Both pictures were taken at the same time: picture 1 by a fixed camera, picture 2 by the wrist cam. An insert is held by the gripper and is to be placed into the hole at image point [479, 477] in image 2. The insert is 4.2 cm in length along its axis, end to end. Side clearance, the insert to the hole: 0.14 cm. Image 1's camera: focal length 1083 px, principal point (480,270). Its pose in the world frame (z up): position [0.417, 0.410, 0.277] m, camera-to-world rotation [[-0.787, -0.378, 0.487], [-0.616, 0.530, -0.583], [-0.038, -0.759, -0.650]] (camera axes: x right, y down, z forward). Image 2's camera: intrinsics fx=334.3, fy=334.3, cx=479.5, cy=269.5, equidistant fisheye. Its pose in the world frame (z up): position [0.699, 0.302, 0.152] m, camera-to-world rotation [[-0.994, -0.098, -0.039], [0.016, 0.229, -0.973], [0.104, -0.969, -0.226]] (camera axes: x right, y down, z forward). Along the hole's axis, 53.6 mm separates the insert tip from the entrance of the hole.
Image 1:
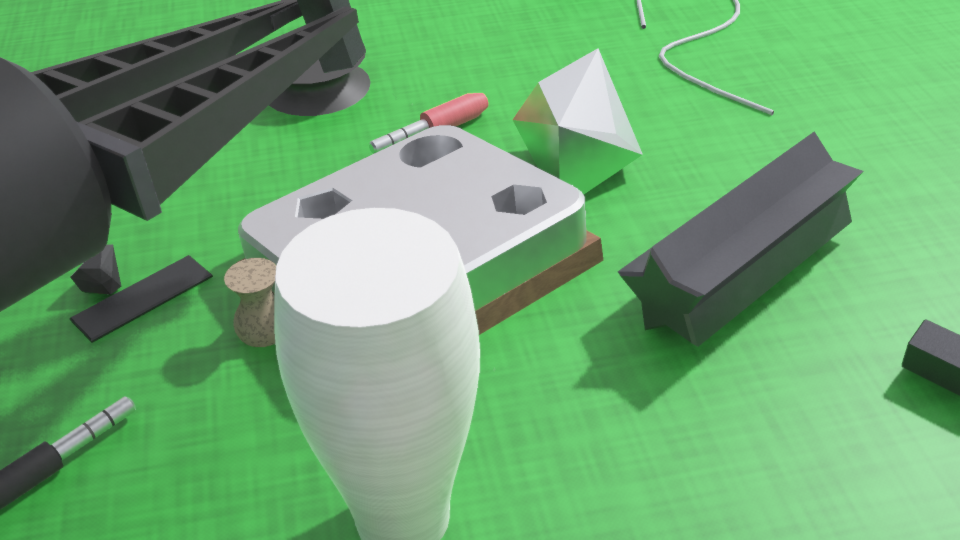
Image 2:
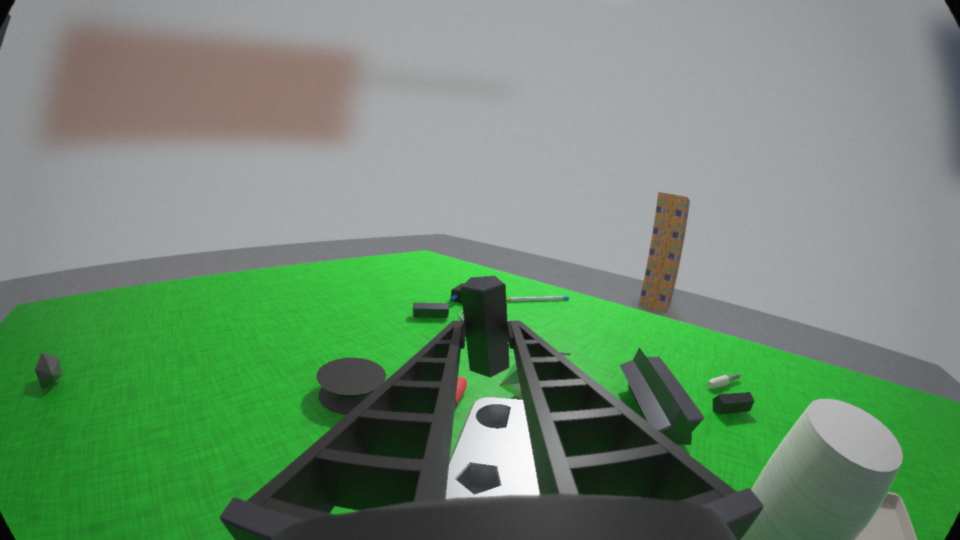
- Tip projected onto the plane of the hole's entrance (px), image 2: (488,450)
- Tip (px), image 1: (341,60)
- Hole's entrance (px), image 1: (321,204)
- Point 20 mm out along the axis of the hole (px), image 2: (479,448)
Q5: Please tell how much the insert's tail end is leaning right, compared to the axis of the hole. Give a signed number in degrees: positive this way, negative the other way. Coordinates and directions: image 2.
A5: -4
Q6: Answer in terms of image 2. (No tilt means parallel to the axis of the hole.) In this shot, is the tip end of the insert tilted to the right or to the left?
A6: It's tilted to the right.
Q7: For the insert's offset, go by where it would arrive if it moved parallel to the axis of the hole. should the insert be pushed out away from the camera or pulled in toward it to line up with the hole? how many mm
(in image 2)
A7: pulled in toward the camera, 20.4 mm
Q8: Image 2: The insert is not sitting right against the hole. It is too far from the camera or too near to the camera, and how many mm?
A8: Too far from the camera, by 20.4 mm.
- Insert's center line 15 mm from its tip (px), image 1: (329,24)
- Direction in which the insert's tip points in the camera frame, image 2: [0.08, 0.95, 0.32]
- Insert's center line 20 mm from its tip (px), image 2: (486,329)
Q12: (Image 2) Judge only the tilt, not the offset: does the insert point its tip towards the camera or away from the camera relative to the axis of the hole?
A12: Away
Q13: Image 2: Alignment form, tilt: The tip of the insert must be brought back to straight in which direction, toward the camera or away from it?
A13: The tip must be brought back 7° toward the camera.
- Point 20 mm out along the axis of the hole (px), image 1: (311,160)
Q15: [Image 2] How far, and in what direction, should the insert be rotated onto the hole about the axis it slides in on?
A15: 12 degrees clockwise
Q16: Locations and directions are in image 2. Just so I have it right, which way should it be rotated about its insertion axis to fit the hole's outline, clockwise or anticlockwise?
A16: Clockwise
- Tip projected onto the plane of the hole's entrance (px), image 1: (365,183)
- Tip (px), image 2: (489,366)
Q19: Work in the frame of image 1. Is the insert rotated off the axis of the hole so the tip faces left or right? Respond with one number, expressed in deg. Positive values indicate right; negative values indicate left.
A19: +8
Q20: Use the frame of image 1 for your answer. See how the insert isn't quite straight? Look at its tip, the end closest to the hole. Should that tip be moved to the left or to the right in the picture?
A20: Left
